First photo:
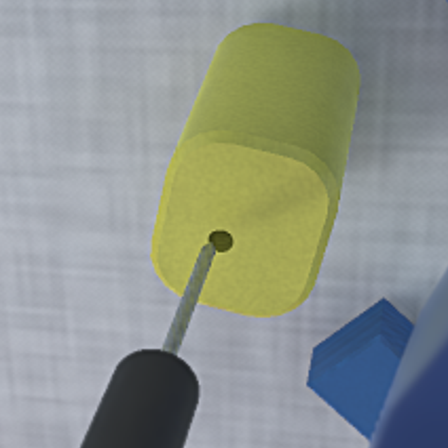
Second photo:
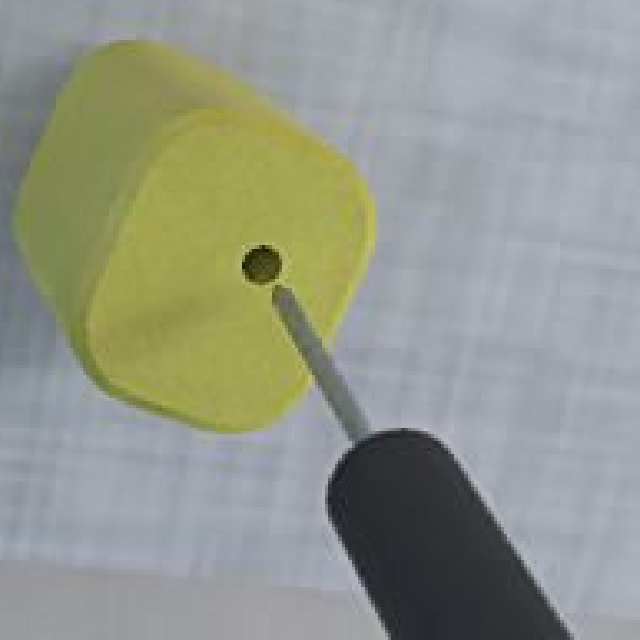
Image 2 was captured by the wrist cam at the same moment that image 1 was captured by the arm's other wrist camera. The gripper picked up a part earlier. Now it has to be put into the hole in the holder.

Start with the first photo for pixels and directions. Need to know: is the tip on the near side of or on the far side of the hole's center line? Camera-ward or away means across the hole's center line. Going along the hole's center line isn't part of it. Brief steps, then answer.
The first photo: tip at x=211, y=242, hole at x=220, y=241
The second photo: tip at x=275, y=286, hole at x=262, y=265
Let g be the gap along the axis, d the offset away from the first photo's camera, and s the offset to the right in the first photo
s ≈ -1.1 mm
In the first photo it looks 0.5 mm out along the axis: 0.51 g + 0.86 d = 0.5
In the second photo it looks -0.4 mm across the axis (right is positive): 0.93 d - 0.36 s = -0.4
Solving: g = 2.4 mm, d = -0.9 mm
Answer: Near side
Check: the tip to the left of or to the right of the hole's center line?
Left
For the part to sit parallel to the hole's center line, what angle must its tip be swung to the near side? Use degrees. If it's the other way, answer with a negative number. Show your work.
If it were straight, the part would be seen about 31° from end-on
It's seen about 25° from end-on
Its rear end leans 31 - 25 = 6° to the near side, so its tip points to the far side
Answer: 6
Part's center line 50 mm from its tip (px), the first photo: x=138, y=432
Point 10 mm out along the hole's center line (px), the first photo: x=208, y=278
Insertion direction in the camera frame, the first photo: [0.28, -0.54, 0.80]
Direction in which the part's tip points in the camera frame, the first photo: [0.28, -0.45, 0.85]
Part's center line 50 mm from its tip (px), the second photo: x=430, y=555
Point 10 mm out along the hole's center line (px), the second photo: x=289, y=295
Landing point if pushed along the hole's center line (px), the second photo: x=268, y=279
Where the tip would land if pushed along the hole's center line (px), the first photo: x=214, y=233
